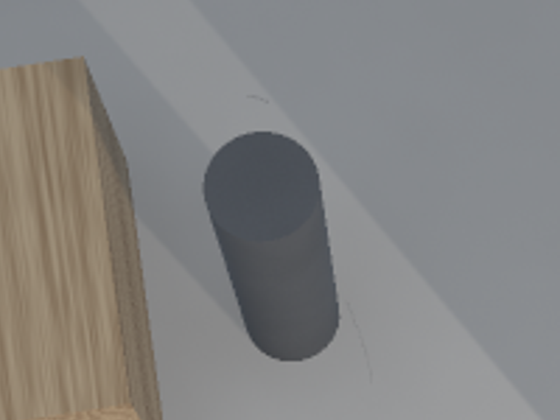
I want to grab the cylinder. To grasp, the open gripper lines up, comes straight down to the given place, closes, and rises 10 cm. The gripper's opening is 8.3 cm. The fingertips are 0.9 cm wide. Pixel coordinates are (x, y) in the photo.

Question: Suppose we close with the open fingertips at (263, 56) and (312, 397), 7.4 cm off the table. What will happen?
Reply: It's held firmly, and lifts cleanly.
